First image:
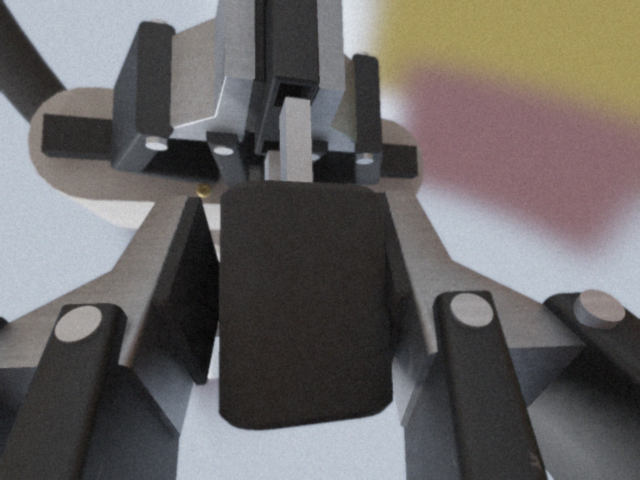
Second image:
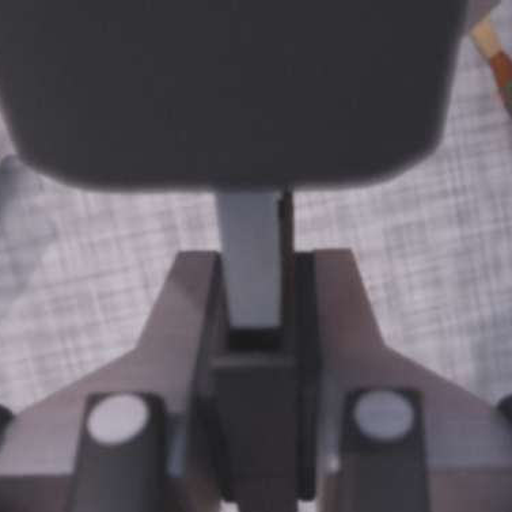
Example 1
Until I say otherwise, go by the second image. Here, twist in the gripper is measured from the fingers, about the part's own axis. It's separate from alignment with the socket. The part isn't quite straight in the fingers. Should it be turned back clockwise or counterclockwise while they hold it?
It should be turned back counterclockwise, 14 degrees.
